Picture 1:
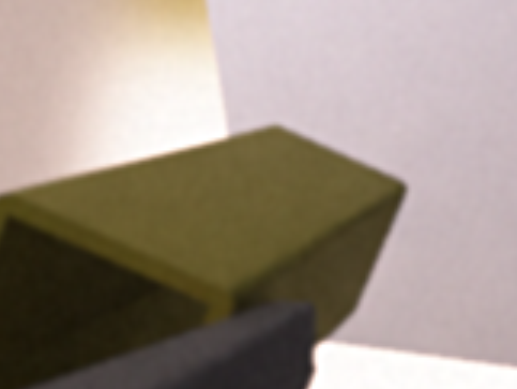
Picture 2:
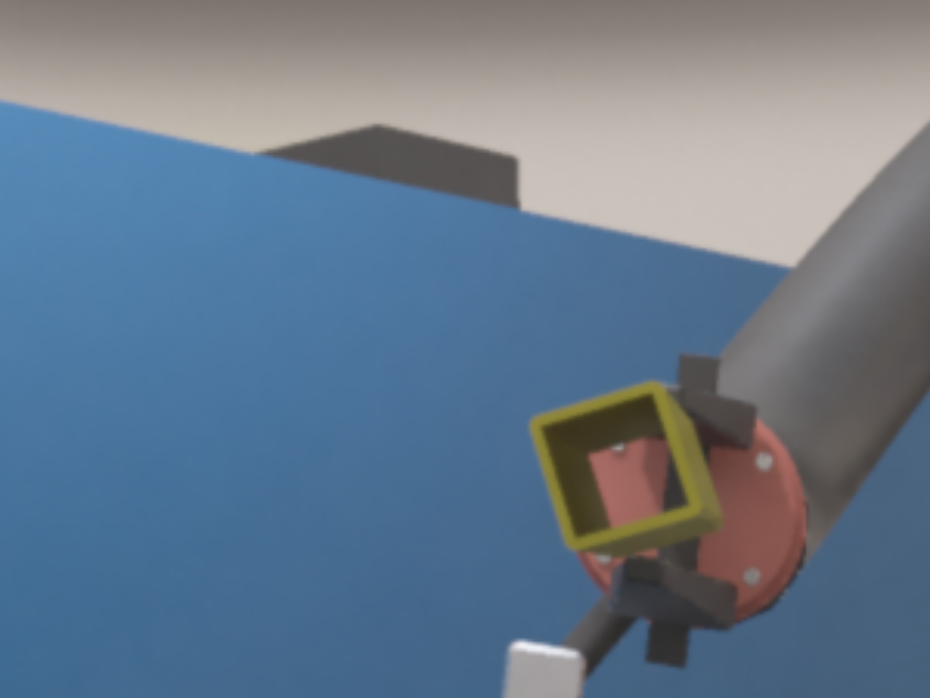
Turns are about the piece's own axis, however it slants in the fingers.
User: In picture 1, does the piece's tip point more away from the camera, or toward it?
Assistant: Away
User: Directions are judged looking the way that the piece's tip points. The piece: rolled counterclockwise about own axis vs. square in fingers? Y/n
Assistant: No
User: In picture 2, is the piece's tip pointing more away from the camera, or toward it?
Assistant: Toward
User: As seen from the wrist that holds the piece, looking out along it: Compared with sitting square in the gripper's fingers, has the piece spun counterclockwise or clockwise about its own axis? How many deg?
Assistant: 24.2 degrees clockwise
